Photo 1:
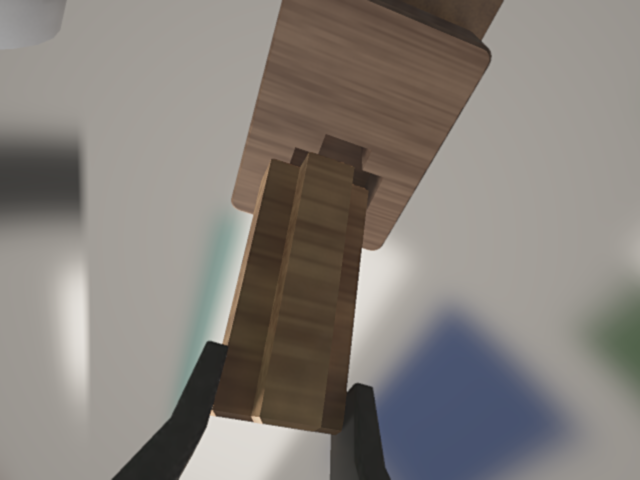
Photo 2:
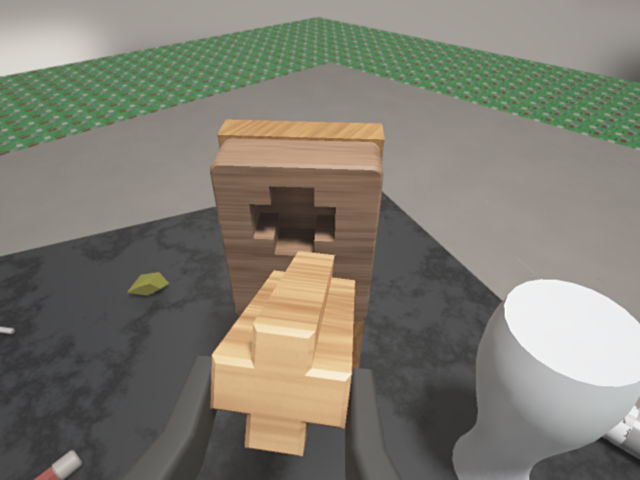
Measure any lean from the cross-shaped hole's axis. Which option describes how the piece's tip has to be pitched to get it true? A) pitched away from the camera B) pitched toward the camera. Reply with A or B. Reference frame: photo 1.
A
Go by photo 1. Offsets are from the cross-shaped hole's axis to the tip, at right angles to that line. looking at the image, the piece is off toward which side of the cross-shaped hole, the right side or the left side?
the left side
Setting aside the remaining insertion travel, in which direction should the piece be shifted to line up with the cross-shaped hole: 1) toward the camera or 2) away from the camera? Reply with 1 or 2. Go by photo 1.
2
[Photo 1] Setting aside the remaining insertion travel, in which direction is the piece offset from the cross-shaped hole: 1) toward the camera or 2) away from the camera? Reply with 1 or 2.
1
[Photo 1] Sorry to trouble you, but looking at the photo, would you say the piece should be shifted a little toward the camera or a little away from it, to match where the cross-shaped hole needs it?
away
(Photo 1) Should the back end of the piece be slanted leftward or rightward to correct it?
It should be slanted rightward.
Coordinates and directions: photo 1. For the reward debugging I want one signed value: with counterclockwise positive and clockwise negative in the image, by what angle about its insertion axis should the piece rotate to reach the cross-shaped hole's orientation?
3°
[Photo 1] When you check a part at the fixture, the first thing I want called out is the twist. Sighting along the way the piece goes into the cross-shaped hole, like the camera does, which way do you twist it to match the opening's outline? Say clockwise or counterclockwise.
counterclockwise
